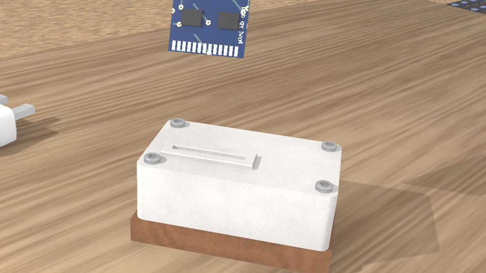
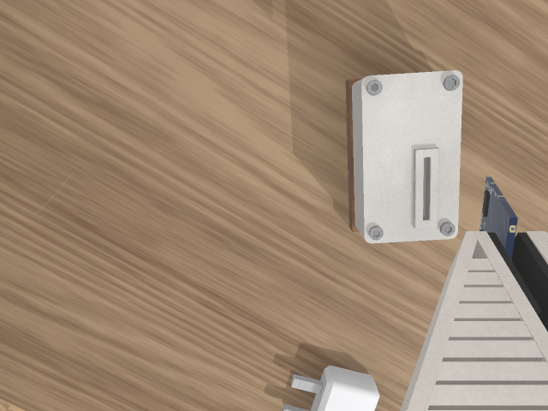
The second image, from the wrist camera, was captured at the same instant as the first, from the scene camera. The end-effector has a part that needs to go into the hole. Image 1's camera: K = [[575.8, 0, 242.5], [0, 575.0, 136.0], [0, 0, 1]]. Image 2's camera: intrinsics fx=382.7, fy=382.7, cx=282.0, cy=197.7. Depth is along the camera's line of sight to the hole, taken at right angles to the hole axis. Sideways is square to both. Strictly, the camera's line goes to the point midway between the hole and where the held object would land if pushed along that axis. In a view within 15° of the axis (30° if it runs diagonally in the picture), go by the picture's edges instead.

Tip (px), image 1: [205, 54]
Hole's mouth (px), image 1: [209, 152]
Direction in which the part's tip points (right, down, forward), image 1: [-0.11, 0.99, 0.08]
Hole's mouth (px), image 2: [426, 189]
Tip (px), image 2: [483, 215]
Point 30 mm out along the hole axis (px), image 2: [454, 202]
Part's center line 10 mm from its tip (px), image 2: [486, 223]
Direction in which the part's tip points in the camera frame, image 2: [0.37, -0.23, 0.90]
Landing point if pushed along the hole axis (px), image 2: [437, 193]
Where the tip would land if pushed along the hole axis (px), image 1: [200, 156]
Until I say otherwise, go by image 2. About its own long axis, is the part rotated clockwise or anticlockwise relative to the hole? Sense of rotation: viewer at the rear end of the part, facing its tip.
Clockwise
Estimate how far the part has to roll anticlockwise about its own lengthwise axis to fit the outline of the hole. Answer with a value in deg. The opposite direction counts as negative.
3.4
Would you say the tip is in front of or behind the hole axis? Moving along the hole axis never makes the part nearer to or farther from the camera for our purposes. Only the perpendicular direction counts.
Behind
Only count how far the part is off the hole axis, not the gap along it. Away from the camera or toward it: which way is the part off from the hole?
away
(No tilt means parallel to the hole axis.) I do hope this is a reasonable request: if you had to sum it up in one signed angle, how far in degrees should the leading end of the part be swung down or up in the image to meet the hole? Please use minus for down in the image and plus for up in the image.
-11.7°
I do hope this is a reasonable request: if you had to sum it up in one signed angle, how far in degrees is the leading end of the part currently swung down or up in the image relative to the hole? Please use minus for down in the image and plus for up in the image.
+11.7°
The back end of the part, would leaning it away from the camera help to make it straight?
Yes
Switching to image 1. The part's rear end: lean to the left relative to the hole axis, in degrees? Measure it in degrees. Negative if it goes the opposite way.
-3.1
